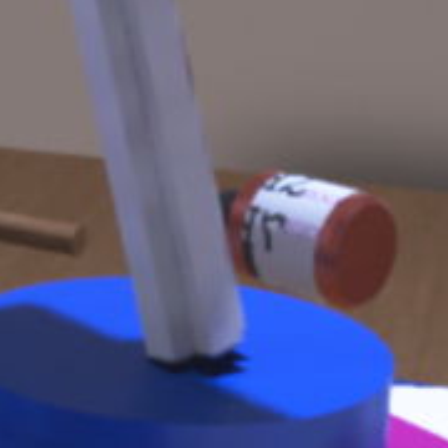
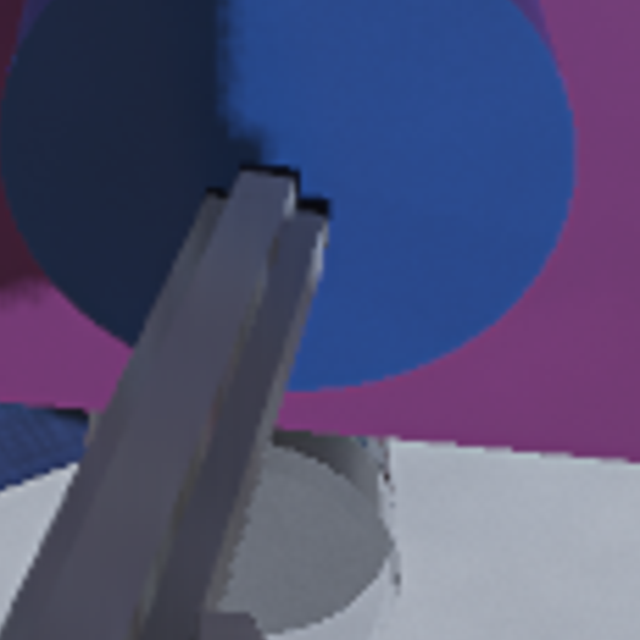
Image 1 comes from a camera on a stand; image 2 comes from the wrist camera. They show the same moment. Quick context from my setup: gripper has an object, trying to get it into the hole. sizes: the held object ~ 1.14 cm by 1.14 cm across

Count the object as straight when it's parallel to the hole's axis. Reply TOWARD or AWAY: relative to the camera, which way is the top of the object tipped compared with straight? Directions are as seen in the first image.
AWAY
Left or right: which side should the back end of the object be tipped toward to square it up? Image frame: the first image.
Right
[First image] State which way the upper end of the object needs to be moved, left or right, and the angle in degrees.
Right, 15.2 degrees
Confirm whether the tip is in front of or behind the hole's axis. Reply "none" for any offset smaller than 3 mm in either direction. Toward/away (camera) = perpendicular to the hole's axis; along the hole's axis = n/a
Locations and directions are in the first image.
none
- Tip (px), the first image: (198, 348)
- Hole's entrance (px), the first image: (198, 359)
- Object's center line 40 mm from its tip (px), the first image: (128, 25)
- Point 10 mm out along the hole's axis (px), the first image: (203, 279)
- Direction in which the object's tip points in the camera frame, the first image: [0.21, 0.97, 0.11]
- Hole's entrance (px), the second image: (266, 218)
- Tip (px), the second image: (266, 227)
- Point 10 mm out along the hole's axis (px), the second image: (266, 286)
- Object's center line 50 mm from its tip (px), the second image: (145, 539)
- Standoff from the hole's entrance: 1.4 mm
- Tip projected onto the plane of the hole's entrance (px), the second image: (265, 218)
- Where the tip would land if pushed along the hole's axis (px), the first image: (197, 359)
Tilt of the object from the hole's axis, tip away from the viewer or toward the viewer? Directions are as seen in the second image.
Away
